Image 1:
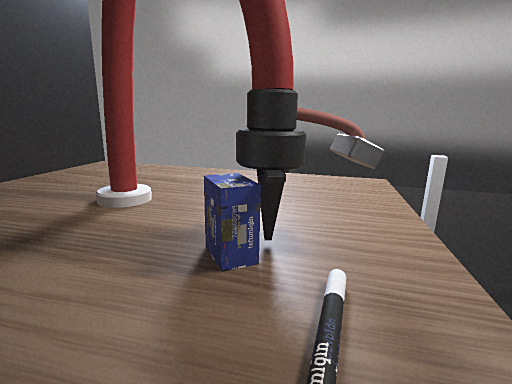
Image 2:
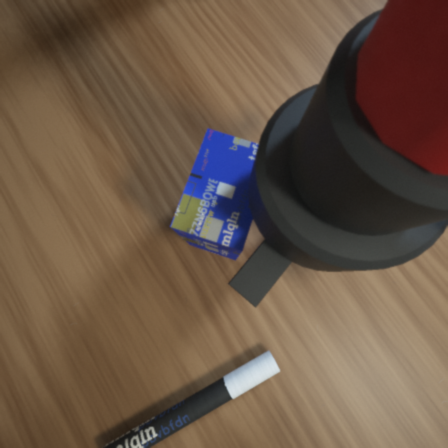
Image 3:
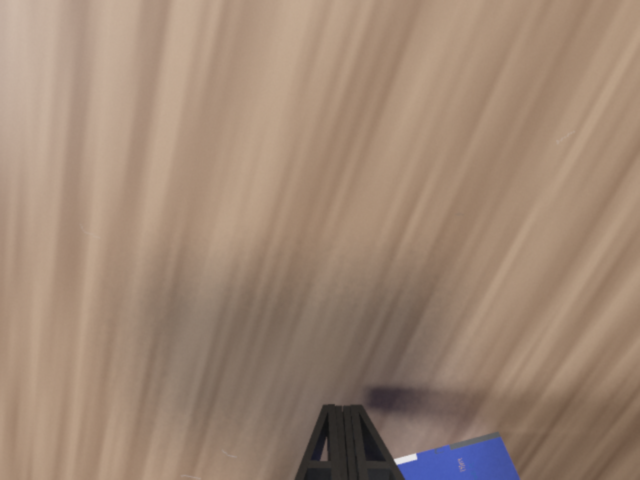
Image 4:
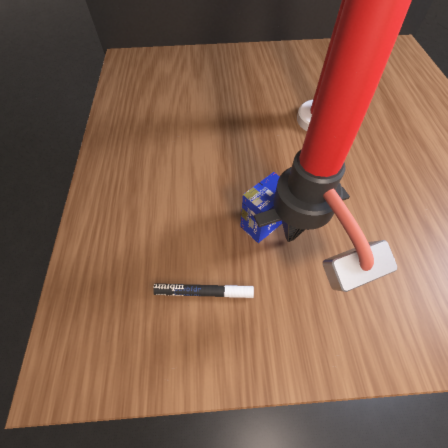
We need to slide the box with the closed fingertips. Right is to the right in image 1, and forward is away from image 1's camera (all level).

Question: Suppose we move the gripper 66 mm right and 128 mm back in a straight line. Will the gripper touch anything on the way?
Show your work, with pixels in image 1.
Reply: Path of the gripper's tip: (267, 238) to (355, 306)
Height above the table: 8 mm to 8 mm
After 101 mm, a finger hits the marker at (327, 281).
Answer: Yes
